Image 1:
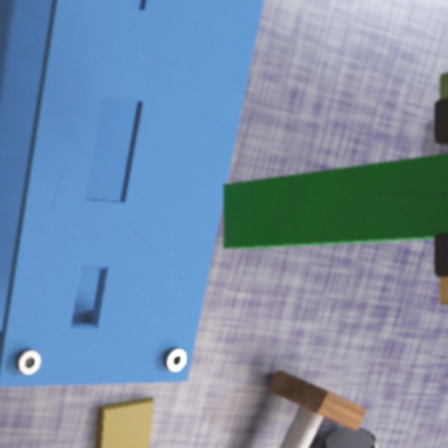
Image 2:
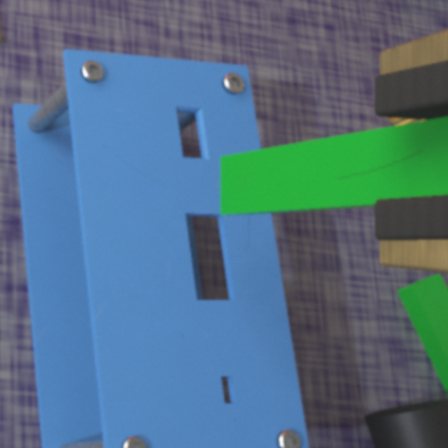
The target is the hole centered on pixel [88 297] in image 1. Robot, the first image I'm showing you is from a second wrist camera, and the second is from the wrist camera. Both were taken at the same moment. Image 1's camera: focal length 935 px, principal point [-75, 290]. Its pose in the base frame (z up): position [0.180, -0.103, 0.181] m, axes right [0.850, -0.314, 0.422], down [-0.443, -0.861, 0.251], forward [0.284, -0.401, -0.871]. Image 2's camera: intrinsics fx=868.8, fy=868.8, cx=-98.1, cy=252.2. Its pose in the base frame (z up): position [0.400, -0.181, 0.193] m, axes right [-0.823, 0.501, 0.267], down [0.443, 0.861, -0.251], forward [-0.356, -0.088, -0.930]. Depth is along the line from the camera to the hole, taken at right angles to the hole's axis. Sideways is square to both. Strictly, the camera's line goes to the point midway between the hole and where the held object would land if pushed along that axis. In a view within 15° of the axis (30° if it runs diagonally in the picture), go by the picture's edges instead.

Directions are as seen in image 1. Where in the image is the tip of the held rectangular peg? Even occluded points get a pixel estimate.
[232, 216]

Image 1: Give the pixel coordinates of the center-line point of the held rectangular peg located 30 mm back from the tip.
[382, 202]

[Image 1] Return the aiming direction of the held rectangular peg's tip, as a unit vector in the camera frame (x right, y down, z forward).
[-0.45, 0.00, 0.89]

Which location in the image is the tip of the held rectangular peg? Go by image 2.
[230, 185]

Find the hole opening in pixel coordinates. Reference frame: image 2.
[192, 133]

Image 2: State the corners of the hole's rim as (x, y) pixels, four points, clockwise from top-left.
[178, 108], [199, 110], [206, 157], [185, 156]

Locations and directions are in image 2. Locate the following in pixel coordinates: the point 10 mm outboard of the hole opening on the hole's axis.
[218, 115]

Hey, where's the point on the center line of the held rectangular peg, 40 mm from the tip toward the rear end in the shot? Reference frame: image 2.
[395, 166]

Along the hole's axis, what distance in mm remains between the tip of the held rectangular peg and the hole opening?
23.7 mm

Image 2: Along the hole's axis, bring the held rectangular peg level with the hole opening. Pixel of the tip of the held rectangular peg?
[164, 220]

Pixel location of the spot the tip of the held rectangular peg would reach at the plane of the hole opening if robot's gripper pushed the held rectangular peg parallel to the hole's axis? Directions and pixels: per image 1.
[148, 195]

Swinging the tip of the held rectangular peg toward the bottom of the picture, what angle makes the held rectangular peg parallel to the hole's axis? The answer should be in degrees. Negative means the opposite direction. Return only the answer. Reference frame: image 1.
-14.3

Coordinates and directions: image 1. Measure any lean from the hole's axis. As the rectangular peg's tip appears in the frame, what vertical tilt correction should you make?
Tip tilted up

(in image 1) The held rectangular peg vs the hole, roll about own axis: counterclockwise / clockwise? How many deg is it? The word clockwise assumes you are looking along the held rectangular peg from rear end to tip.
Counterclockwise, 1.1 deg

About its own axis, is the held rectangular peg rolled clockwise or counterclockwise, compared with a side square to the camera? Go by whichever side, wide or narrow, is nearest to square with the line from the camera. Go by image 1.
Clockwise

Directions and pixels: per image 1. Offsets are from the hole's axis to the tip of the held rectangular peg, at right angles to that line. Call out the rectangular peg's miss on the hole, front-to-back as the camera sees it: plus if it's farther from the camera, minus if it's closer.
+5.2 mm

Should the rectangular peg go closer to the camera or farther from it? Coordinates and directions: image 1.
Closer

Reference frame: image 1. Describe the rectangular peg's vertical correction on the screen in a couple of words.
Move it down

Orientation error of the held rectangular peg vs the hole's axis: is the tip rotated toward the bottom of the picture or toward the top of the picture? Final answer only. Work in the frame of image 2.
Up

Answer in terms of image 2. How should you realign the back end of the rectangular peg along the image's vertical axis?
Tilt it up

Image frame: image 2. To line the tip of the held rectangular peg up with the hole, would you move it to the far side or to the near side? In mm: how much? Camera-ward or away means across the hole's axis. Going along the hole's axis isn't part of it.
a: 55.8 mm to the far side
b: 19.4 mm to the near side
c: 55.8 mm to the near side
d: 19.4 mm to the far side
d

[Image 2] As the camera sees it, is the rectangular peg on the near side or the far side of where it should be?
the near side
